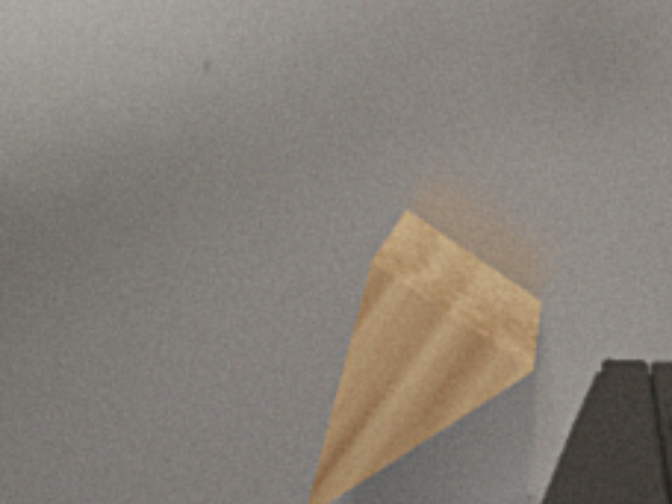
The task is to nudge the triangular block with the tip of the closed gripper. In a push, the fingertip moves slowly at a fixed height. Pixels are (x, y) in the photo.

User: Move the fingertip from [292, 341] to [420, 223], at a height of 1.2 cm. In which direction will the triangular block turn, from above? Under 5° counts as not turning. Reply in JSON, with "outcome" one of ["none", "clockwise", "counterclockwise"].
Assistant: {"outcome": "clockwise"}
